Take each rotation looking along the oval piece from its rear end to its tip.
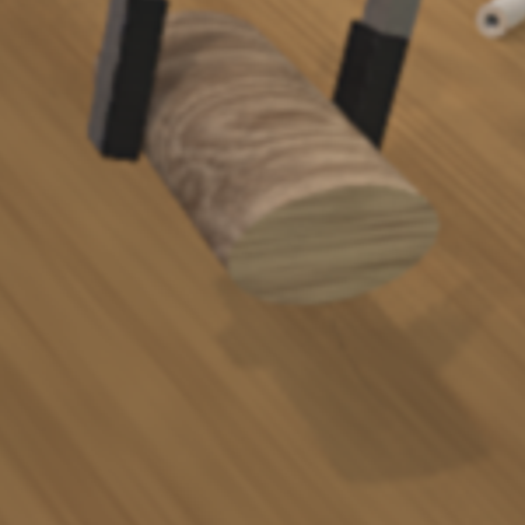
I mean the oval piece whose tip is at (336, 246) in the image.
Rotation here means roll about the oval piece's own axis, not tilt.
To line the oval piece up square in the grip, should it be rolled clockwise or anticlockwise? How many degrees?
8° anticlockwise
